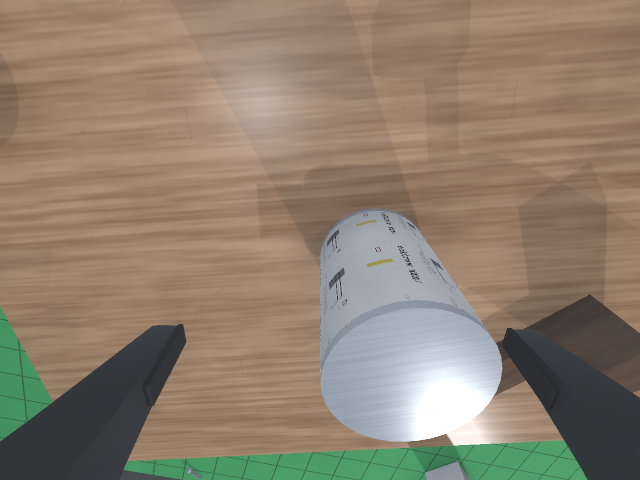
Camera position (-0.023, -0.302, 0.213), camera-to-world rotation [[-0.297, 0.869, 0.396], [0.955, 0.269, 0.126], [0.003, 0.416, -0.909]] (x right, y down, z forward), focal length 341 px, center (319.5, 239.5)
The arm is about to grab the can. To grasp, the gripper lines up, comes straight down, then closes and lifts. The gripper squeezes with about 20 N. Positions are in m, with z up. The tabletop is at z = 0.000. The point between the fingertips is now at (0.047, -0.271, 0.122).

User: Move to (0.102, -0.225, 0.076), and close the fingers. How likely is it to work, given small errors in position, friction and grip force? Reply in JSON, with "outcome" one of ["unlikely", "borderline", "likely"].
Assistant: {"outcome": "unlikely"}

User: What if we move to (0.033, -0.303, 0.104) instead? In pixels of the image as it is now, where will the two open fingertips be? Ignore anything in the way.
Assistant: (118, 246) and (420, 250)

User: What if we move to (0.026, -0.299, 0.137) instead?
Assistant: (67, 282) and (478, 288)

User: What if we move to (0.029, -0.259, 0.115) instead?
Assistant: (237, 286) and (551, 290)

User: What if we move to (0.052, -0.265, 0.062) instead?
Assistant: (240, 262) and (451, 265)
